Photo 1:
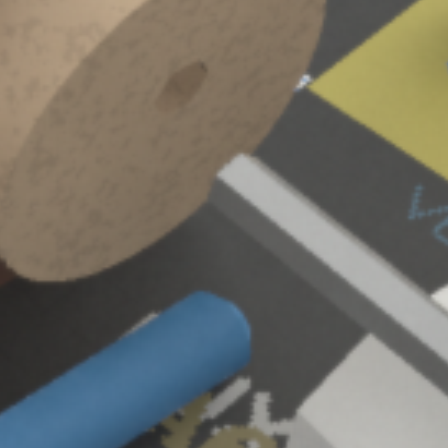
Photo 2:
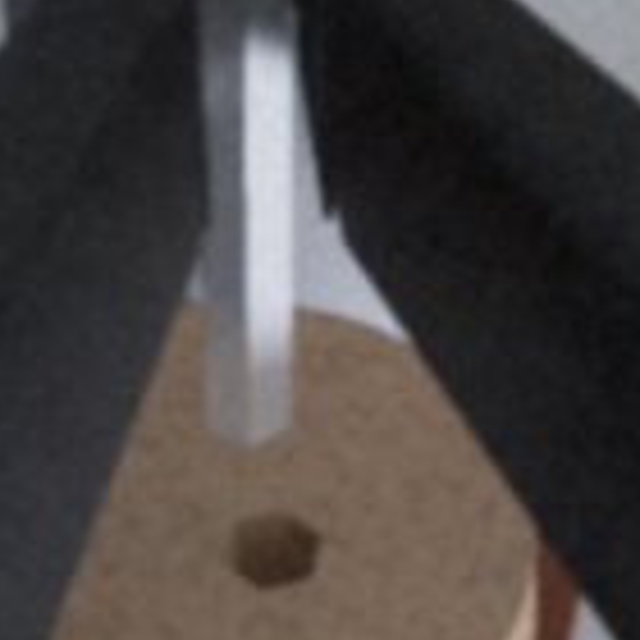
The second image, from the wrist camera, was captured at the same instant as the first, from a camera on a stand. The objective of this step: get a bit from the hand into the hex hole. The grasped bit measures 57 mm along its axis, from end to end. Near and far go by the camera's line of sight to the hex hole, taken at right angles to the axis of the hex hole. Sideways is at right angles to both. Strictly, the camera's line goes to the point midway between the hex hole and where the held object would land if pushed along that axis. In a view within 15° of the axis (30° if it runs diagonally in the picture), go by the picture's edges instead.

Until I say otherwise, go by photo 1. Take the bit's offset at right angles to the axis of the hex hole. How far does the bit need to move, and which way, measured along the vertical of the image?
4 mm toward the top
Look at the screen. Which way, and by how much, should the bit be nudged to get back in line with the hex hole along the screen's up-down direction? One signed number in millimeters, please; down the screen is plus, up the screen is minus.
-4 mm
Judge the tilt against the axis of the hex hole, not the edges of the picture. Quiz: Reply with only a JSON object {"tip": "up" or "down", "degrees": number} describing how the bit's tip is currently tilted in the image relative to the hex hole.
{"tip": "down", "degrees": 2}
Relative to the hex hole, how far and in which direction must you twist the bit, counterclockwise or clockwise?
Twist it 18° clockwise.
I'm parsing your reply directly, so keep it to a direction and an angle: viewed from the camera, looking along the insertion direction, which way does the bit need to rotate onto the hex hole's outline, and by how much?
clockwise 18°
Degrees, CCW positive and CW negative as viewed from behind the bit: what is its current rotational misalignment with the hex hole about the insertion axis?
18°
